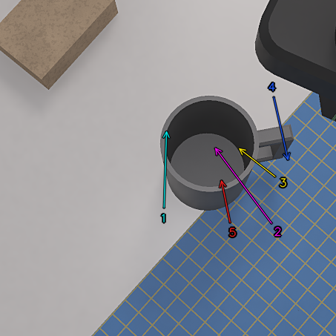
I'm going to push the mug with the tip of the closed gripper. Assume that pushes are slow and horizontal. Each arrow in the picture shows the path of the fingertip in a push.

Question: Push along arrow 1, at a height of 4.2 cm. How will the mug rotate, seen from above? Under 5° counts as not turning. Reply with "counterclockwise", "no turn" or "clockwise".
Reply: clockwise
